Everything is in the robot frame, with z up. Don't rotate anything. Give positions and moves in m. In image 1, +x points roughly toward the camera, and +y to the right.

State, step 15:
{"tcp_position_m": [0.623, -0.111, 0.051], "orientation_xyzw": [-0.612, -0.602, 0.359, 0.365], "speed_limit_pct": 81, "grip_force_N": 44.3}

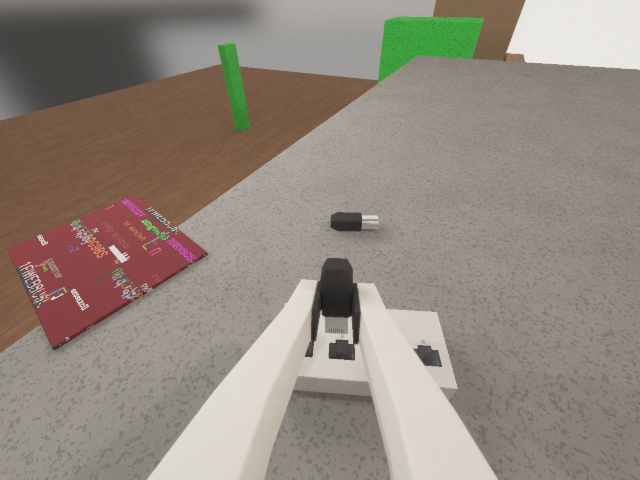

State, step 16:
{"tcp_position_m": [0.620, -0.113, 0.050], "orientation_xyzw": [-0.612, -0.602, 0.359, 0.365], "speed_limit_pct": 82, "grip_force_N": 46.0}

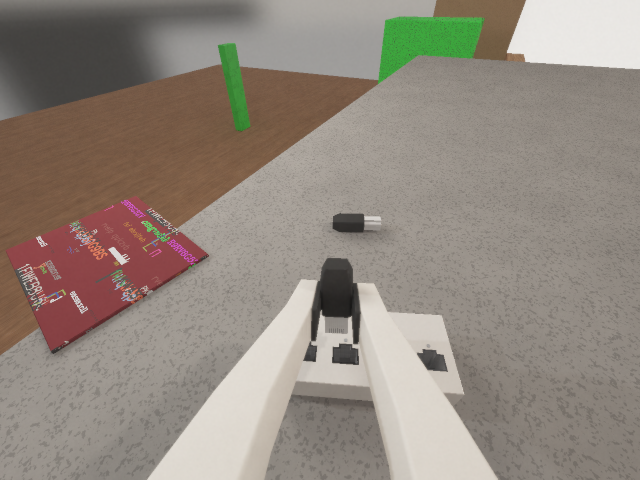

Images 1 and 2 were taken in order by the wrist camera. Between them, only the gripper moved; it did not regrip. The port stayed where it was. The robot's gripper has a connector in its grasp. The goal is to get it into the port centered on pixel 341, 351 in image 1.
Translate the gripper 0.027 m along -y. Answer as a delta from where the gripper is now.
[0.000, -0.027, 0.000]
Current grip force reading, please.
46.0 N
